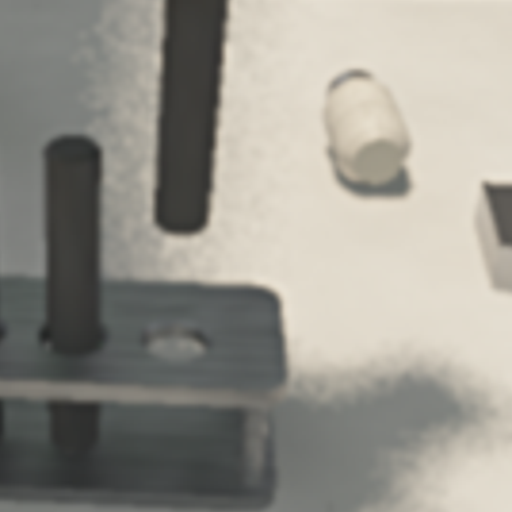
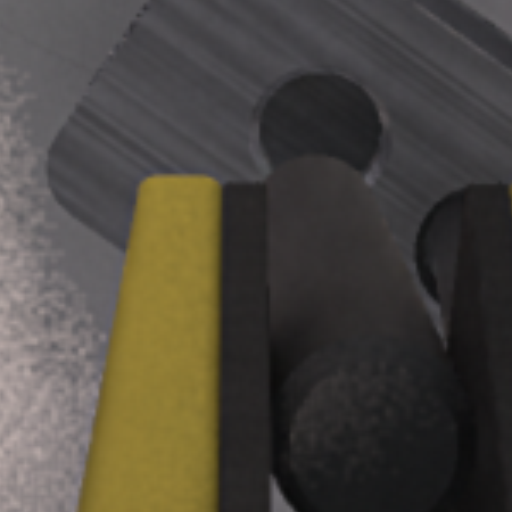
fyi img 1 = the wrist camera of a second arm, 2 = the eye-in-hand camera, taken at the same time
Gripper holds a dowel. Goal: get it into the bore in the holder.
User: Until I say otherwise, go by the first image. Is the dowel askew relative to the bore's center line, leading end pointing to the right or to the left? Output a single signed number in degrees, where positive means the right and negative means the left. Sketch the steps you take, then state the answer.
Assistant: Leading end at [181, 223]
30 mm back along its center line: [191, 71]
If it were straight, that would be at [189, 60]
The difference has a component of 3.0 px to the right
At about 6.21 px/mm, that's 3.0 / 6.21 = 0.5 mm
Its back end leans asin(0.5 / 30) = 1° that way, so its leading end points to the left
Answer: -1
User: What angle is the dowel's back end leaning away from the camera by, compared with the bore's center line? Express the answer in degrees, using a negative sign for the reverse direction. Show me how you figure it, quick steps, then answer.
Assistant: If it were straight, the dowel would be seen about 61° from end-on
It's seen about 54° from end-on
Its back end leans 61 - 54 = 7° nearer to the camera, so its leading end points further from the camera
Answer: -7
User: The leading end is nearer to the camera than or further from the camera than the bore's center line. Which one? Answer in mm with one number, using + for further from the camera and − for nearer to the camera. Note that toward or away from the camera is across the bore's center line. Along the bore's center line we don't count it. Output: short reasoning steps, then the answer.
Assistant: The first image: leading end at [181, 223], bore at [177, 338]
The second image: leading end at [314, 215], bore at [320, 135]
Let g be the gap along the axis, d the offset away from the first image's camera, and s the offset to the right in the first image
s ≈ -0.3 mm
In the first image it looks 20.3 mm out along the axis: 0.83 g + 0.56 d = 20.3
In the second image it looks 6.5 mm out along the axis: 0.24 g + 0.81 d - 0.53 s = 6.5
Solving: g = 24.0 mm, d = 0.7 mm
Answer: 0.7
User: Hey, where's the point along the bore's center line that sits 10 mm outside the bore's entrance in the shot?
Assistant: [179, 293]
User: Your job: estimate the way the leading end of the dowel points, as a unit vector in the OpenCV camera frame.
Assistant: [0.02, 0.72, 0.69]
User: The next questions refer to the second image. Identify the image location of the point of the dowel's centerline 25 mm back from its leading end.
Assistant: [330, 277]
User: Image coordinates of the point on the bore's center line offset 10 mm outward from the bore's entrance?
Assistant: [318, 162]
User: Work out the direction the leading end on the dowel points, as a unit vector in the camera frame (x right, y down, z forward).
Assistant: [-0.02, -0.01, 1.00]
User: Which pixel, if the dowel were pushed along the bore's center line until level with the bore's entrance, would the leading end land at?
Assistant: [319, 143]
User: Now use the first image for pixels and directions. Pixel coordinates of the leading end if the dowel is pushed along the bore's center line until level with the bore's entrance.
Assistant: [175, 336]
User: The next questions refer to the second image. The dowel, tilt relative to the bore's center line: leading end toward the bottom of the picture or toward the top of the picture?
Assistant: down
